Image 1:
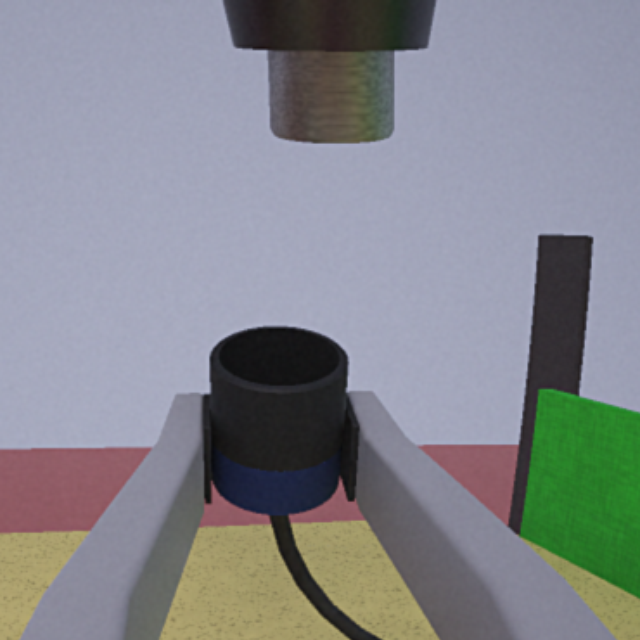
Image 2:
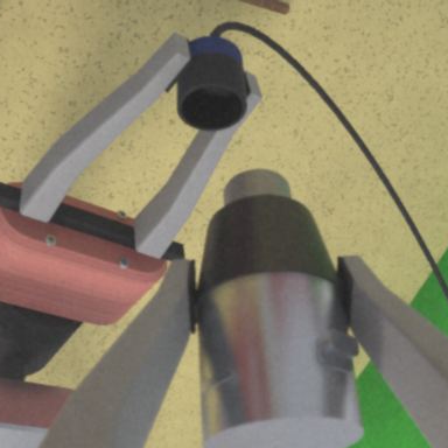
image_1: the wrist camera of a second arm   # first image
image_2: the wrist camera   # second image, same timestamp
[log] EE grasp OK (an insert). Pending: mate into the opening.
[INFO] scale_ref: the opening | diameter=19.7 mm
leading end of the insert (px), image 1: (332, 133)
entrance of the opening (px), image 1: (279, 355)
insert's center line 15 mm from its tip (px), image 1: (330, 38)
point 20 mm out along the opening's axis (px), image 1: (281, 239)
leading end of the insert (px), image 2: (256, 190)
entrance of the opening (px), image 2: (211, 108)
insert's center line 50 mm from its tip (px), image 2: (274, 350)
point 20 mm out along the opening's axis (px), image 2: (213, 155)
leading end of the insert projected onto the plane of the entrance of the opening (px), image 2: (248, 104)
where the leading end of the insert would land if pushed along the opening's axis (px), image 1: (324, 332)
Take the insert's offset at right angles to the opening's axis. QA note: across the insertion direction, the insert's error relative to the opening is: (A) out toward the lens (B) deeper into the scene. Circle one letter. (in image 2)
A
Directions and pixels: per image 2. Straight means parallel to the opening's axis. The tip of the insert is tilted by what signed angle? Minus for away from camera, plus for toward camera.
-4°
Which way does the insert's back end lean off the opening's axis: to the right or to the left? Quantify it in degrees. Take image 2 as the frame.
right, 1°
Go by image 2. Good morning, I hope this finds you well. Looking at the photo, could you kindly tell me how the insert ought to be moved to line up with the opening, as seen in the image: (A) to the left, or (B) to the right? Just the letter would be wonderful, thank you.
A
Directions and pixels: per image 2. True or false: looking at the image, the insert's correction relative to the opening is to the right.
False
